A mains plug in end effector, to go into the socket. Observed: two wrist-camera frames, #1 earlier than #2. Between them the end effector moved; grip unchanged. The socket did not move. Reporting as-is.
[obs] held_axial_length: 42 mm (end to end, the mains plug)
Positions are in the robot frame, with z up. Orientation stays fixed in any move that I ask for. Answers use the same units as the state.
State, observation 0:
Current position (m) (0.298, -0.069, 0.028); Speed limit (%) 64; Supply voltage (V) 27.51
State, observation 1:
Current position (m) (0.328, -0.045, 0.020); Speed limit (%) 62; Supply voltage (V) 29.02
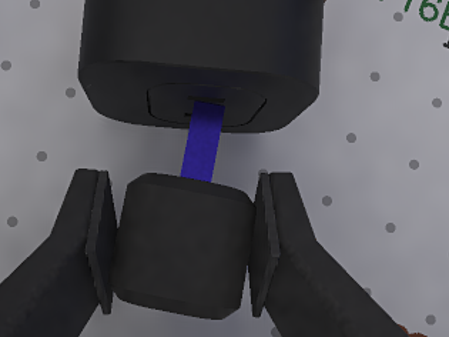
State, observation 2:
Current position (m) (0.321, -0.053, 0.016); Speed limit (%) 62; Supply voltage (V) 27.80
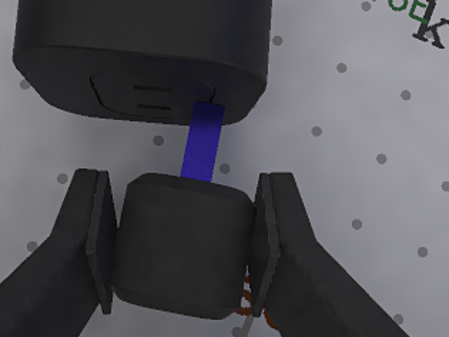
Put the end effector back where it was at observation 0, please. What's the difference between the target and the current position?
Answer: (-0.023, -0.016, 0.012)
